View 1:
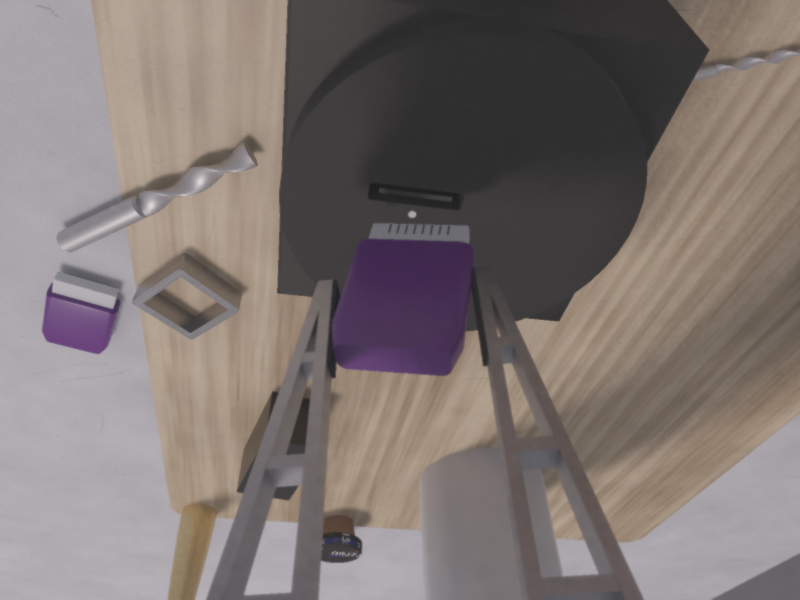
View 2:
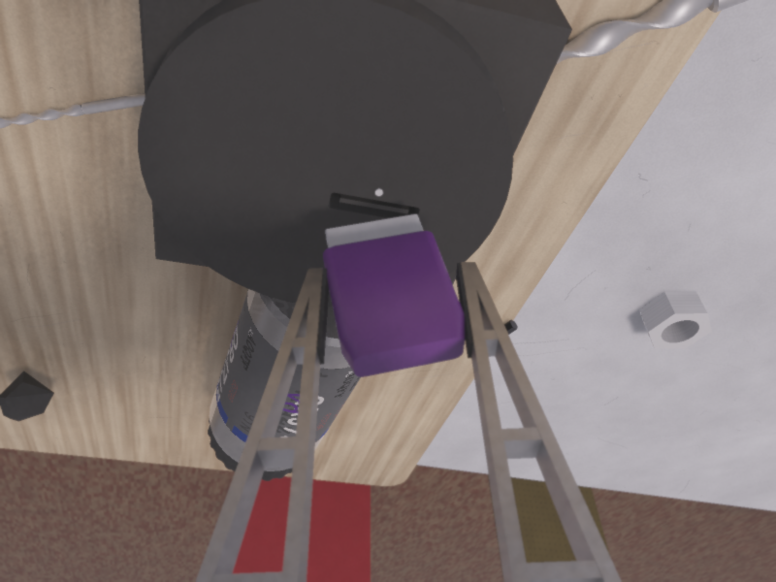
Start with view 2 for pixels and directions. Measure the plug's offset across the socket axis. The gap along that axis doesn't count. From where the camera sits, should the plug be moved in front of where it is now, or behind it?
behind

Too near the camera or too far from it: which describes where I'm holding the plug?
Too near the camera.

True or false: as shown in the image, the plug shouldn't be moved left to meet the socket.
True

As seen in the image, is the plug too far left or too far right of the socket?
Too far left

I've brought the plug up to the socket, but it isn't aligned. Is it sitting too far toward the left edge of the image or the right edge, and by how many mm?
The left edge, 1 mm

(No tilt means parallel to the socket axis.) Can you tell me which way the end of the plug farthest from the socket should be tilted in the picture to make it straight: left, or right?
Left

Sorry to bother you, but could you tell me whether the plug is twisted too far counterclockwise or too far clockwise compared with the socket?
Counterclockwise

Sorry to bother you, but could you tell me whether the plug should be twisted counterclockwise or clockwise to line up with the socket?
Clockwise

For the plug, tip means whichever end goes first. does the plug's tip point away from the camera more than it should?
no

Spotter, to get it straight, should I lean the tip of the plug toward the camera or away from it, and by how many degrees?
Away from the camera, 2°

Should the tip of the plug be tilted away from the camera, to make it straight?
Yes
